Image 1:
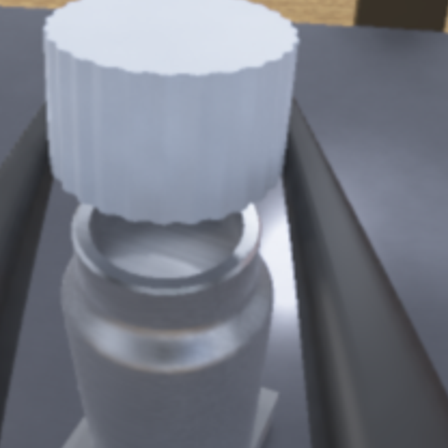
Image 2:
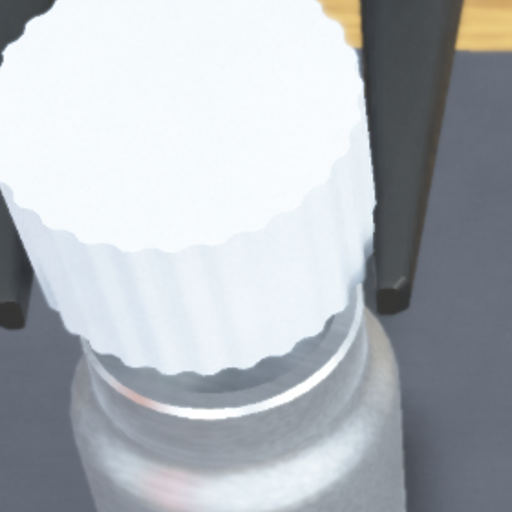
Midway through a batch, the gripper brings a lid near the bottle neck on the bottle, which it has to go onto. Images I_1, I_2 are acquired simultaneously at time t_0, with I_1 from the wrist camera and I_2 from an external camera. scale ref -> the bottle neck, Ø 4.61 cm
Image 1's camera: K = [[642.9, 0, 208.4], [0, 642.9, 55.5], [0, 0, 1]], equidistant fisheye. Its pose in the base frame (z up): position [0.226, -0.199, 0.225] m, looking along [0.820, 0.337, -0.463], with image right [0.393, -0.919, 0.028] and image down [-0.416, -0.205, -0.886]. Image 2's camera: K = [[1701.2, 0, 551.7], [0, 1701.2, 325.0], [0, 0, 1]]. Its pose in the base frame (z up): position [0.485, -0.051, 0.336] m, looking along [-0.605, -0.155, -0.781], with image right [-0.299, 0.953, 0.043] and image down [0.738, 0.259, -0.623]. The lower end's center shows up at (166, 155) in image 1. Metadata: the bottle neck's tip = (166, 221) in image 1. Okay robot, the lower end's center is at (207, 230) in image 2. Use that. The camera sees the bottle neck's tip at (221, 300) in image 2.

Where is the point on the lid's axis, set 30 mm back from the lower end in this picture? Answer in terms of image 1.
(171, 29)

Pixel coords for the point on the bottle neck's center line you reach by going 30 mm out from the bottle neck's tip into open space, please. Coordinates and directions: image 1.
(165, 117)

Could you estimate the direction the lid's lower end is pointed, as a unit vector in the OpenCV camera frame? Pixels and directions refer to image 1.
[-0.06, 0.93, 0.37]

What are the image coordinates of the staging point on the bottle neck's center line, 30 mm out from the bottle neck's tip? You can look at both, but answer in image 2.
(199, 172)

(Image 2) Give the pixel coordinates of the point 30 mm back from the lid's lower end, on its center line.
(175, 104)

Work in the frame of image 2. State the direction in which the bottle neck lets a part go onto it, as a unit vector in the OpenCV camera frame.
[-0.04, 0.62, 0.78]

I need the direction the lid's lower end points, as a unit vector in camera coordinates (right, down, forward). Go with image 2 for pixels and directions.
[-0.02, 0.54, 0.84]

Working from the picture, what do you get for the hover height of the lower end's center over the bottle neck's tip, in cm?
1.88 cm

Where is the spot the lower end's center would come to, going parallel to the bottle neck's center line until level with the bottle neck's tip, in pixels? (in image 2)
(220, 307)

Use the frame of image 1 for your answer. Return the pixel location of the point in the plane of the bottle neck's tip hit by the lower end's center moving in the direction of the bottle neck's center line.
(167, 217)

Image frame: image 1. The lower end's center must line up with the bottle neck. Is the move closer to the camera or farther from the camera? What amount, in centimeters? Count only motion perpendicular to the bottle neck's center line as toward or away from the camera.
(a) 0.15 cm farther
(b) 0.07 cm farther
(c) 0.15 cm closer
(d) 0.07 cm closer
c

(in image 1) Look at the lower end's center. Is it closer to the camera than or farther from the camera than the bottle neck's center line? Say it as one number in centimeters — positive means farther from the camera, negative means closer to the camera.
0.15

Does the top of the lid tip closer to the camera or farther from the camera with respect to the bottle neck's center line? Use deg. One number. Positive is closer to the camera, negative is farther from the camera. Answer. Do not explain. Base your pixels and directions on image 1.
-6

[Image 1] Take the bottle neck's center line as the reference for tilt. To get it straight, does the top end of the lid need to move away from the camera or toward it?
Toward
